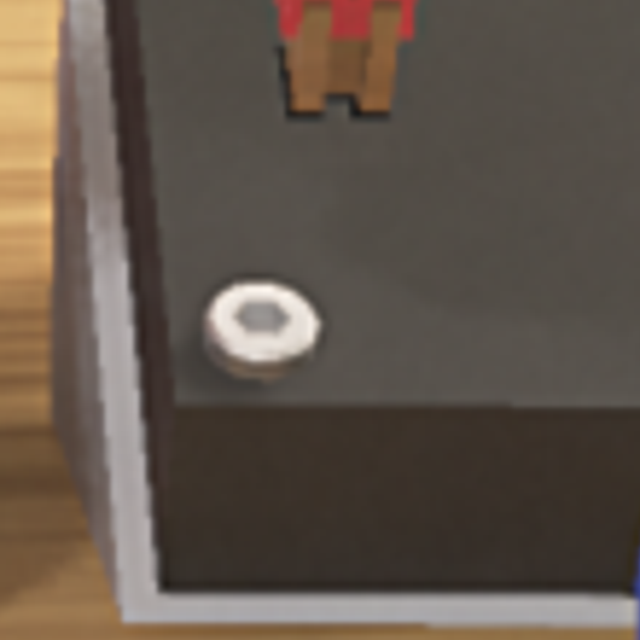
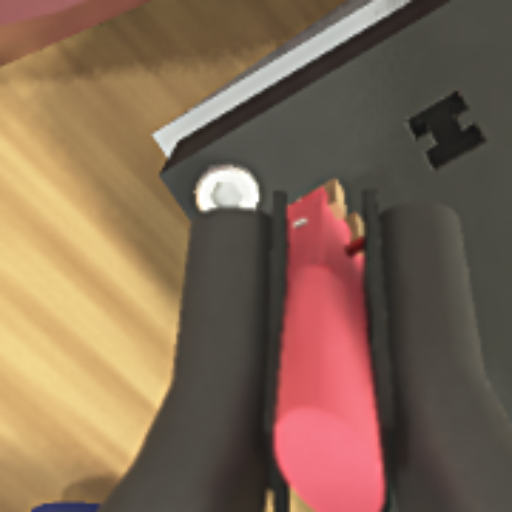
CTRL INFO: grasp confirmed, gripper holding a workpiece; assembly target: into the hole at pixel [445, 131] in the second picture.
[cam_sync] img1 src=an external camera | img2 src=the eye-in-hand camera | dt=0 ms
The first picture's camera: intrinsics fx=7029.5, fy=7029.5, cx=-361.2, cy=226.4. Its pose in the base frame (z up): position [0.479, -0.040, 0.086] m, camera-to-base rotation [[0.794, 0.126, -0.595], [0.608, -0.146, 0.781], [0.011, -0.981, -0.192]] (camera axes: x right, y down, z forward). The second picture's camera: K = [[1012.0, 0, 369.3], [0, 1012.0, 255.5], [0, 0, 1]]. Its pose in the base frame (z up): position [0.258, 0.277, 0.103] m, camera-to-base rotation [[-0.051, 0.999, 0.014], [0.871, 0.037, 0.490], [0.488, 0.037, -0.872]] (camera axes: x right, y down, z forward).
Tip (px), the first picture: x=337, y=80
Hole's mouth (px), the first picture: x=332, y=82
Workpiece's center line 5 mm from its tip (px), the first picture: x=344, y=18
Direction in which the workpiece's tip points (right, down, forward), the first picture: [-0.02, 0.74, 0.67]
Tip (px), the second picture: x=324, y=215
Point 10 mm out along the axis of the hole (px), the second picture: x=457, y=153
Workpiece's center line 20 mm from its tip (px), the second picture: x=326, y=289
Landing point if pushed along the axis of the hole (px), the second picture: x=324, y=181
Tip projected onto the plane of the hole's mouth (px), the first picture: x=319, y=234
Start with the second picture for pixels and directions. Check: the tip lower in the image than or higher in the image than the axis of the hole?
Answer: Lower
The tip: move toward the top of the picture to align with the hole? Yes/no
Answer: Yes
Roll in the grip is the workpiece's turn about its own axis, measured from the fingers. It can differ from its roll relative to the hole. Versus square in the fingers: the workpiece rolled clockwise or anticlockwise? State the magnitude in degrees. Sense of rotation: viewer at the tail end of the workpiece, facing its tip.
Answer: 30° anticlockwise
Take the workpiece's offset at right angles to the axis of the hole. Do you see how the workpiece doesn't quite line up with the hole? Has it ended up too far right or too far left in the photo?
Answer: It's ended up too far left.
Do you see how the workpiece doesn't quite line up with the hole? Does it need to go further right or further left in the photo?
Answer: It needs to go further right.
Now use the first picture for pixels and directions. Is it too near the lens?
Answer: Yes
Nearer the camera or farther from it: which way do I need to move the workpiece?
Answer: Farther from it.
